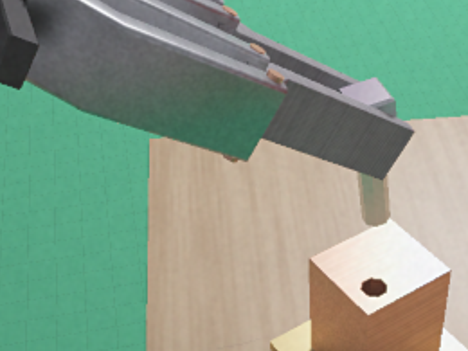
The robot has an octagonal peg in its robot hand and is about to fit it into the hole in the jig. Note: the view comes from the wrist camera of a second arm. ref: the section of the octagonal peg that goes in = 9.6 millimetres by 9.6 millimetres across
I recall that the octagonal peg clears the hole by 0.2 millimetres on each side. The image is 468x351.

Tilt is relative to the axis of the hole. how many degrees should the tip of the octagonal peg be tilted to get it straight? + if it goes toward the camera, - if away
+3.2°
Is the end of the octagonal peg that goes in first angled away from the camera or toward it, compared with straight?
away
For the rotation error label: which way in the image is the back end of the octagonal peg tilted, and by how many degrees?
Left, 5.9°
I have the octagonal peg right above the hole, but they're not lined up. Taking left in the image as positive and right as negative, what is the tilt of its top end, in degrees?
5.9°
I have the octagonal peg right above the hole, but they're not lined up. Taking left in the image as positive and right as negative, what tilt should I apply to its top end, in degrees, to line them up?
-5.9°
